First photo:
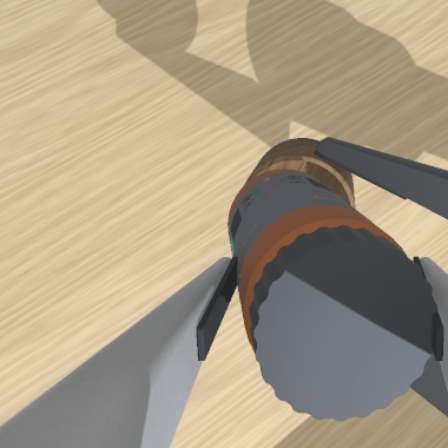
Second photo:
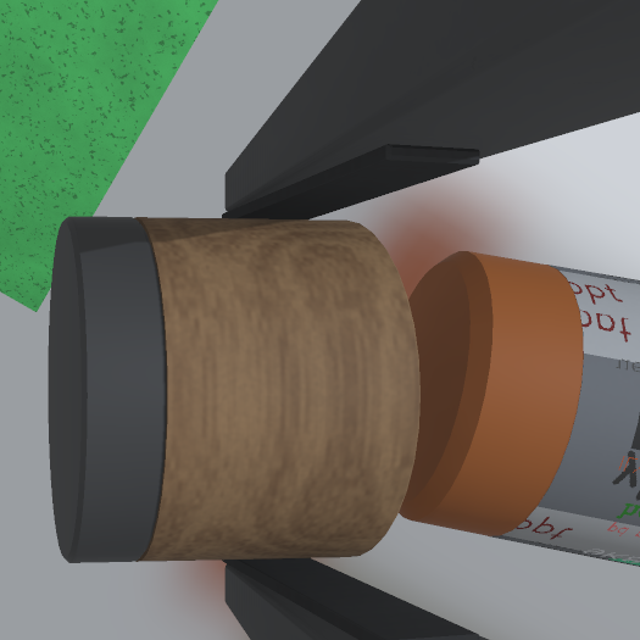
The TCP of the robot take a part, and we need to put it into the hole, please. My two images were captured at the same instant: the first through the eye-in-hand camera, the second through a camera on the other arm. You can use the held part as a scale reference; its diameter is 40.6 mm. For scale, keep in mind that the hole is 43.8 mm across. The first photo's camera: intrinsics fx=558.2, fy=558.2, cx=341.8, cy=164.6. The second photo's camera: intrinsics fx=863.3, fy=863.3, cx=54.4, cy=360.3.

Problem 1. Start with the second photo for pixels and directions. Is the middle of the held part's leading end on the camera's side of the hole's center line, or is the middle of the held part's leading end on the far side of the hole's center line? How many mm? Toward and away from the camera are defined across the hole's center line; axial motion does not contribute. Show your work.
The second photo: leading end at x=417, y=382, hole at x=337, y=387
The first photo: leading end at x=282, y=221, hole at x=296, y=213
Let g be the gap along the axis, d the offset away from the second photo's camera, and s the offset downward in the second photo
s ≈ -0.7 mm
In the second photo it looks 11.3 mm out along the axis: 0.92 g - 0.39 d = 11.3
In the first photo it looks -4.2 mm across the axis (right is positive): -0.98 d + 0.21 s = -4.2
Solving: g = 14.0 mm, d = 4.1 mm
Final answer: far side, 4.1 mm
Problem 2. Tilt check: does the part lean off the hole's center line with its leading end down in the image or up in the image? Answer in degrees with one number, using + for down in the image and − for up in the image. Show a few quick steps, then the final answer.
Leading end at x=417, y=382
20 mm back along its center line: x=554, y=408
If it were straight, that would be at x=543, y=382
The difference has a component of 25.6 px down in the image
At about 6.69 px/mm, that's 25.6 / 6.69 = 3.8 mm
Its rear end leans asin(3.8 / 20) = 11° that way, so its leading end points up in the image
Final answer: -11
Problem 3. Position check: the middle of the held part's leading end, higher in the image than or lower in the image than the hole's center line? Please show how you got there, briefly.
Leading end at x=417, y=382, hole at x=337, y=387
Gap along the axis ≈ 14.1 mm
Pushed straight in, it lands at x=325, y=383
Its miss has a component of 4.8 px up in the image
Scale that way ≈ 6.86 px/mm
Offset = 4.8 / 6.86 = 0.7 mm
Final answer: higher
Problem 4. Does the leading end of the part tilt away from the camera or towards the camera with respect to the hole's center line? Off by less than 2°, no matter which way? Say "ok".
away
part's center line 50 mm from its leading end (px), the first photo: x=306, y=260
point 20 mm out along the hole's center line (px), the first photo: x=292, y=230
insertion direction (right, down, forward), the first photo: [0.00, -0.22, 0.98]
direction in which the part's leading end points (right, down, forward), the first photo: [-0.24, -0.12, 0.96]
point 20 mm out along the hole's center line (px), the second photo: x=470, y=387
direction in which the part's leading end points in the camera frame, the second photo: [-0.98, -0.19, 0.09]
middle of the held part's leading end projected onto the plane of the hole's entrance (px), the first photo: x=286, y=210
